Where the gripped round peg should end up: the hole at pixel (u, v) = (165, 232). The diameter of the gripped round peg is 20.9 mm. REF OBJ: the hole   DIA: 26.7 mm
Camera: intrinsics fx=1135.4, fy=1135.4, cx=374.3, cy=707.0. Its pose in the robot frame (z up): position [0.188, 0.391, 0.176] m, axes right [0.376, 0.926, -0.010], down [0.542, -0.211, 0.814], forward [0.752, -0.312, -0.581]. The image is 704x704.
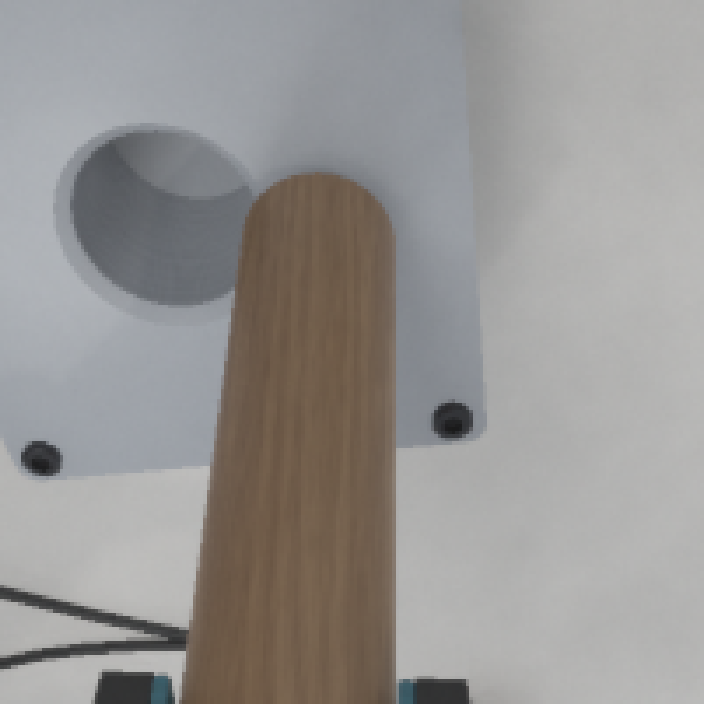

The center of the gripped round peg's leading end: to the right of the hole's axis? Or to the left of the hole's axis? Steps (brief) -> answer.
Tip at [319, 241], hole at [165, 232]
Gap along the axis ≈ 3.9 mm
Pushed straight in, it lands at [320, 224]
Its miss has a component of 153.1 px right
Scale that way ≈ 7.29 px/mm
Offset = 153.1 / 7.29 = 21.0 mm
Answer: right
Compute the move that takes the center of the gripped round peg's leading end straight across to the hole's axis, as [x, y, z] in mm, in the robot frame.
[-7.0, -20.7, 0.0]
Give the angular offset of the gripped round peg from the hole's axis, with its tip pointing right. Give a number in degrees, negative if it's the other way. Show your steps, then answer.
Tip at [319, 241]
50 mm back along its center line: [302, 501]
If it were straight, that would be at [302, 499]
The difference has a component of 0.5 px right
At about 8.98 px/mm, that's 0.5 / 8.98 = 0.1 mm
Its tail end leans asin(0.1 / 50) = 0° that way
Answer: 0
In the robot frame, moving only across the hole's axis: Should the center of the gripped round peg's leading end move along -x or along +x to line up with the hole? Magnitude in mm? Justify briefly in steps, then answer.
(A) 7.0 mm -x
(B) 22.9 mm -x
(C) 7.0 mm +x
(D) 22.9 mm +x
Move right ≈ -21.0 mm, along [0.57, 0.82, 0.00]
Move to the far side ≈ 6.0 mm, along [0.82, -0.57, 0.00]
x: -21.0 × 0.57 + 6.0 × 0.82 = -7.0 mm
Answer: A
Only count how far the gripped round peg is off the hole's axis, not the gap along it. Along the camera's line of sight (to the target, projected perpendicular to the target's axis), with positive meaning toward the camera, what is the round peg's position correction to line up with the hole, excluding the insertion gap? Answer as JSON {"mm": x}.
{"mm": -6.0}
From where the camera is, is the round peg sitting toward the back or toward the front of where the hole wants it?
front
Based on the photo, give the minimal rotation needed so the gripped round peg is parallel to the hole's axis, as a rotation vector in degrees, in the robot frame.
[0, 0, 0]
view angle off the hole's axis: 33 deg
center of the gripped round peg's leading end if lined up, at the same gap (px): [161, 248]
